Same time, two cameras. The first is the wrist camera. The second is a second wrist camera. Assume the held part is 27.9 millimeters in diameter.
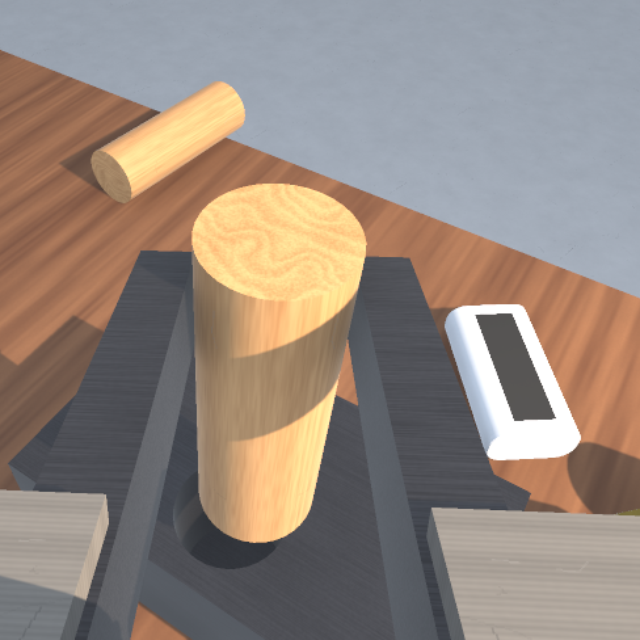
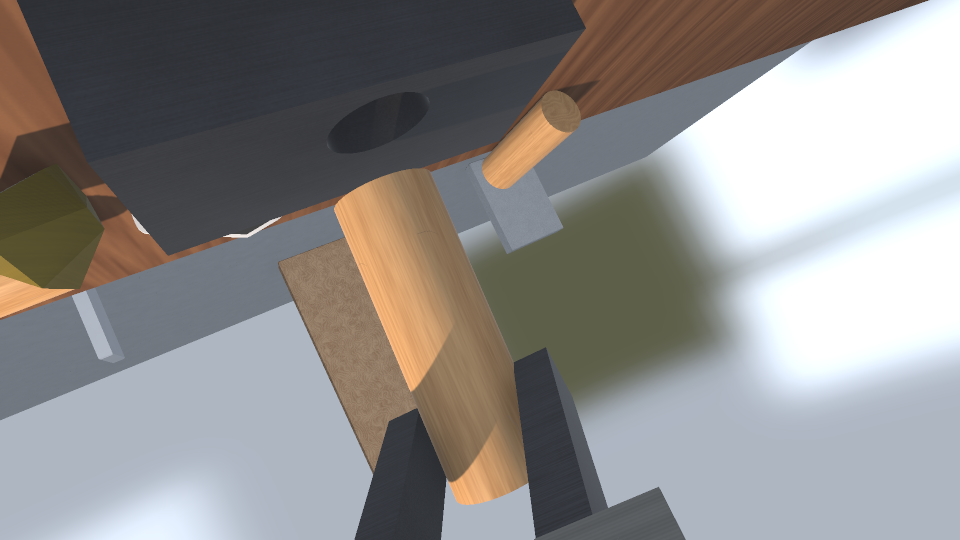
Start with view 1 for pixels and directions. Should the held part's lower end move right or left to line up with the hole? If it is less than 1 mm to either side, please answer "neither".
left
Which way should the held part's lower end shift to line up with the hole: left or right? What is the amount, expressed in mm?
6.5 mm left
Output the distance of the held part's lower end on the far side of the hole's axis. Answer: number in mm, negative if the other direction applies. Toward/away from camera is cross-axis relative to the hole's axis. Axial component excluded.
-2.9
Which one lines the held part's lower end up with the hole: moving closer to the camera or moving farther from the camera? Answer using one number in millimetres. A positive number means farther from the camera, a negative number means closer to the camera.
2.9
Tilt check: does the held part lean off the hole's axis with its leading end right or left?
left
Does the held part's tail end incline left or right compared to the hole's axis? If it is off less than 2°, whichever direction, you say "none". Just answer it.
right
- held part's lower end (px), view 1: (256, 487)
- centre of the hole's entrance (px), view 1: (231, 511)
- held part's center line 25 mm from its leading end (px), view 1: (261, 431)
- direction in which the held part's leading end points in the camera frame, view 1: [-0.03, 0.69, 0.72]
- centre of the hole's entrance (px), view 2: (379, 124)
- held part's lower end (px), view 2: (383, 192)
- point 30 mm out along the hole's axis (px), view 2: (426, 221)
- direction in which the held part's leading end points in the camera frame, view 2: [-0.40, -0.91, 0.07]
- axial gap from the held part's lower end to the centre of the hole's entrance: 18.1 mm
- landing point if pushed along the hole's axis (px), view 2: (355, 134)
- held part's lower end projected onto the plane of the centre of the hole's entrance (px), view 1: (255, 521)
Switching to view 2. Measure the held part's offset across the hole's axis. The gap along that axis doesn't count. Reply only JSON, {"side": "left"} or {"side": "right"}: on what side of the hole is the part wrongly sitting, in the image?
{"side": "left"}
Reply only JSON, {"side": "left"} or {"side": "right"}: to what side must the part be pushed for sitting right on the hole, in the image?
{"side": "right"}
